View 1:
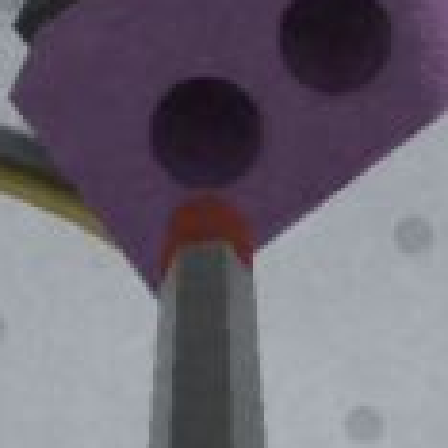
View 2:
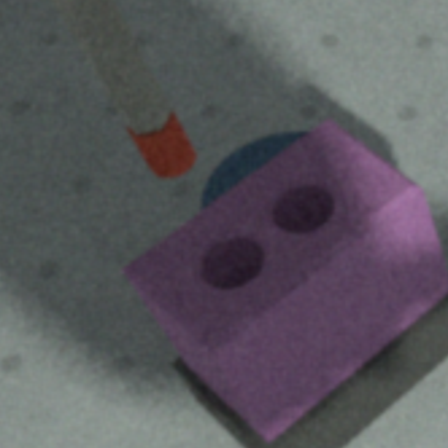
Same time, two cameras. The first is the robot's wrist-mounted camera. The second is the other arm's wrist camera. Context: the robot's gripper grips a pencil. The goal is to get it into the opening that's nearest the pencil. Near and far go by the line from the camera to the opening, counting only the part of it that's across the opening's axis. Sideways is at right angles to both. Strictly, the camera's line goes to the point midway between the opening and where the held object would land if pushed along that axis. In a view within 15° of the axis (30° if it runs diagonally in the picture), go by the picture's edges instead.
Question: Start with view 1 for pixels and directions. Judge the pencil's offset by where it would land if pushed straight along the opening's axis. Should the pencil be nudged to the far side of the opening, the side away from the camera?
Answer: No
